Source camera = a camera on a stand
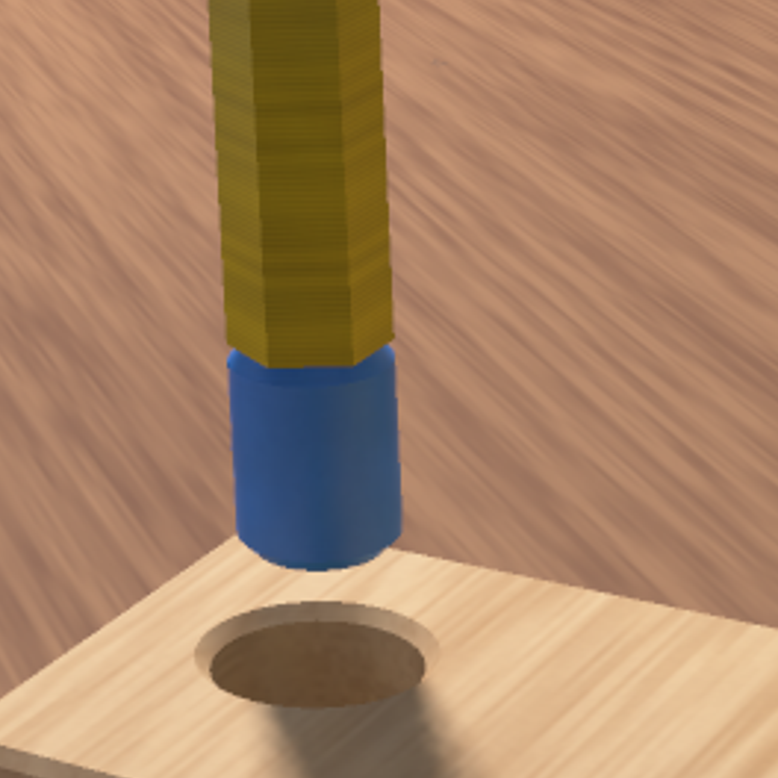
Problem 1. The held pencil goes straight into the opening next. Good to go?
Yes. It's lined up and straight, so guide it straight in.
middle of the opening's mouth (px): [316, 652]
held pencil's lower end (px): [320, 544]
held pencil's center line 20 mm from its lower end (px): [304, 224]
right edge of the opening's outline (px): [425, 650]
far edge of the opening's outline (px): [314, 607]
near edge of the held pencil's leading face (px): [321, 571]
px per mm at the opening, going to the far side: 7.2
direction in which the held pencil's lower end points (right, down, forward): [0.06, 0.98, 0.17]
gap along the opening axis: 6.5 mm
